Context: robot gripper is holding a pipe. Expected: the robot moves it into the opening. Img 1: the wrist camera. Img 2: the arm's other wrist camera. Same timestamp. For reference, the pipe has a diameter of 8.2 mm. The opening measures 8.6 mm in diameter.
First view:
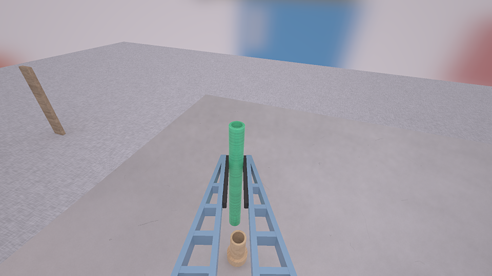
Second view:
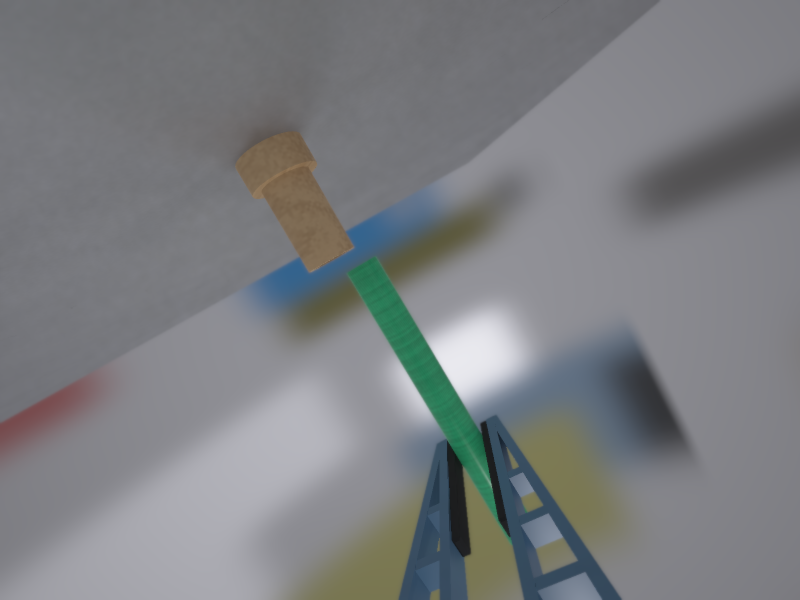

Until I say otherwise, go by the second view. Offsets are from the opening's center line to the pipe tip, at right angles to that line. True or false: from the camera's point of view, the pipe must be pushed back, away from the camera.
False

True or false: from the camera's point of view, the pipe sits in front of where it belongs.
False

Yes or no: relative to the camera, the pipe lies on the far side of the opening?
Yes

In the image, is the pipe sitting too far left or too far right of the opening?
Right

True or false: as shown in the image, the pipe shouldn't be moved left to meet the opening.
False

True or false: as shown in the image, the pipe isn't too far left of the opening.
True
